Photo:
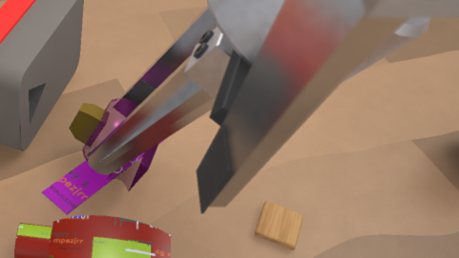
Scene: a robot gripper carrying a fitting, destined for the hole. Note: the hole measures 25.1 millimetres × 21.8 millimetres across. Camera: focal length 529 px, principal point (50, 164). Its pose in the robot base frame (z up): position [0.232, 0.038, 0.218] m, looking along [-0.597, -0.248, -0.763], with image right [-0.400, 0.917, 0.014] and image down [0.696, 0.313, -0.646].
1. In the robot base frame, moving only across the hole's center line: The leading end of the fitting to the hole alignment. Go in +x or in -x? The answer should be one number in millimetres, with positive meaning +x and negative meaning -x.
-1

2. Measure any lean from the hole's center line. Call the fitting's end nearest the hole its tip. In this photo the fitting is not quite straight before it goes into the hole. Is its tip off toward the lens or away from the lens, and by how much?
Toward the lens, 14°

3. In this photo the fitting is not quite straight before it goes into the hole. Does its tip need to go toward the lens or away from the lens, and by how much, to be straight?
Away from the lens, 14°

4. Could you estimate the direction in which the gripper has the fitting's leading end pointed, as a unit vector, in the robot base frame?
[0.01, -0.95, 0.32]

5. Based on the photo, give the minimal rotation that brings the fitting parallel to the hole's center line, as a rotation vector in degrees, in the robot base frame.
[19, 0, 0]

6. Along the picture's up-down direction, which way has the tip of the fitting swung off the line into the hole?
Upward

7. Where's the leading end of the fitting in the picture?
(76, 113)

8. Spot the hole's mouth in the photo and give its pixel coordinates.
(34, 99)

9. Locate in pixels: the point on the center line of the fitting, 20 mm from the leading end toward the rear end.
(111, 133)

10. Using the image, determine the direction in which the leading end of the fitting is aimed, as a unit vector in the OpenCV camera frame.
[-0.87, -0.50, -0.01]

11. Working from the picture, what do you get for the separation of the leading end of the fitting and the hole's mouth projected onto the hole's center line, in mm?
24 mm

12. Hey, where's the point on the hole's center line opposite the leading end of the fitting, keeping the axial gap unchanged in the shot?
(77, 112)

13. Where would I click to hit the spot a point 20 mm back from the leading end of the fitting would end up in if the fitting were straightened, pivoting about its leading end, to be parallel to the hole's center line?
(114, 125)

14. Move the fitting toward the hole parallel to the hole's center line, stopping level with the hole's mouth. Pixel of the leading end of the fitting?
(34, 100)
